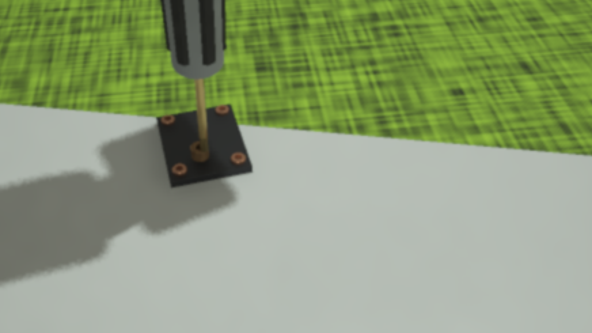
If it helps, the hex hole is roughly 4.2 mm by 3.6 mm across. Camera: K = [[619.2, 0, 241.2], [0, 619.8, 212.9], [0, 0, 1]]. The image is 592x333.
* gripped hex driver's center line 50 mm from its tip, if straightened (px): (192, 56)
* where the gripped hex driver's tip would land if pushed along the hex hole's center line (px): (204, 150)
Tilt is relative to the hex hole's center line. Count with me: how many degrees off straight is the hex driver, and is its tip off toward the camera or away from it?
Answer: 10 degrees, away from the camera.
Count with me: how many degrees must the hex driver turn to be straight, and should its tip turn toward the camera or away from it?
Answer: 10 degrees, toward the camera.
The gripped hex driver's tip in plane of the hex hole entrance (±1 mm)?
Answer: yes
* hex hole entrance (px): (199, 146)
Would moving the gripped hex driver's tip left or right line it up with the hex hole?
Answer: left
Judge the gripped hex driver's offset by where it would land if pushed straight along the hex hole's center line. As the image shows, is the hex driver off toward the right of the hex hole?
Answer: Yes
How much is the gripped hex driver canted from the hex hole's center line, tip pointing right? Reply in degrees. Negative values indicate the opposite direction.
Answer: -2
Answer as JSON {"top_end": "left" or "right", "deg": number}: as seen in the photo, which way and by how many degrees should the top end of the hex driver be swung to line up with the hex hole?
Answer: {"top_end": "left", "deg": 2}
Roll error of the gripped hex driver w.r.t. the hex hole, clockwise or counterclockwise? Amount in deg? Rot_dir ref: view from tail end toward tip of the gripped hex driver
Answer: Can't tell exactly from this view: somewhere between 32° clockwise and 25° counterclockwise. I'd look again from closer, or from another side.
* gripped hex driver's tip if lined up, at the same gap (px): (199, 145)
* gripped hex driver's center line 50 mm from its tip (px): (198, 69)
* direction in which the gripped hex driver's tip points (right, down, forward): [0.00, 0.54, 0.84]
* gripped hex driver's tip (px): (204, 149)
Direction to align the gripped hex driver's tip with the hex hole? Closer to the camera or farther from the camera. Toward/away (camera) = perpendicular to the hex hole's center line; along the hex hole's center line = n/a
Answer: farther
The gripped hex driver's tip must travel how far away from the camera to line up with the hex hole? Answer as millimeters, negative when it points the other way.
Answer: 2.9
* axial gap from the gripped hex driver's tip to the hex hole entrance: 0.4 mm
